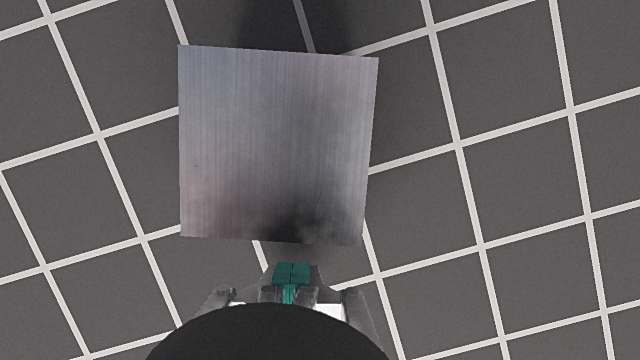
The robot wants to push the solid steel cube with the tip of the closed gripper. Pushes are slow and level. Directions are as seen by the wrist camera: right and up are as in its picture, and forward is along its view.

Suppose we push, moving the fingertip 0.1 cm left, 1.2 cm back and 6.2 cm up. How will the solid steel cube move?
It slides along with almost no turn.
